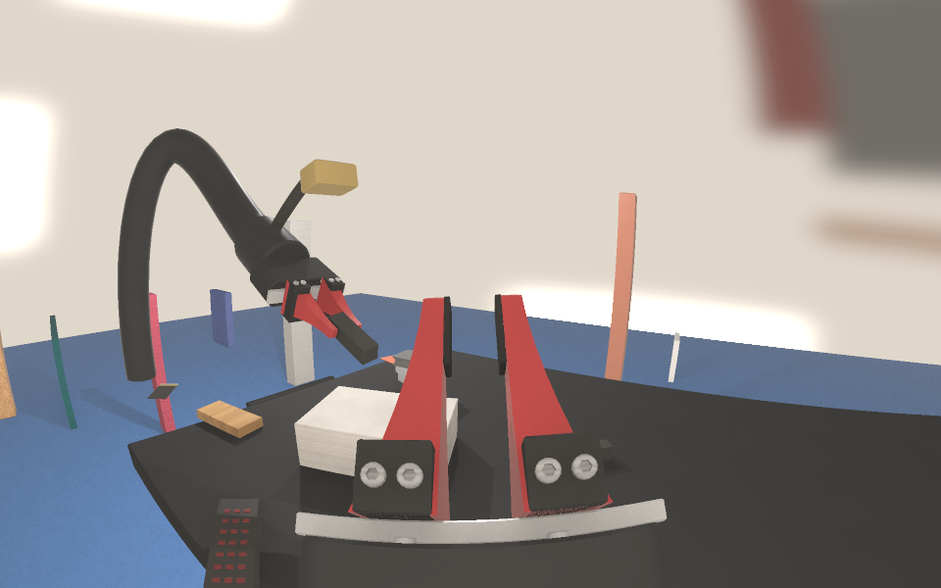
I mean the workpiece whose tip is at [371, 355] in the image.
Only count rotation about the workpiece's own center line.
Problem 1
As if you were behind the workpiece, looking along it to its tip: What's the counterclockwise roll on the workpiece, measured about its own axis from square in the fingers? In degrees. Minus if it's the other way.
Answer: -14
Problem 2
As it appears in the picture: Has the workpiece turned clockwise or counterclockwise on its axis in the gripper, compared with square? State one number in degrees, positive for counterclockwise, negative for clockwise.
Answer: +14
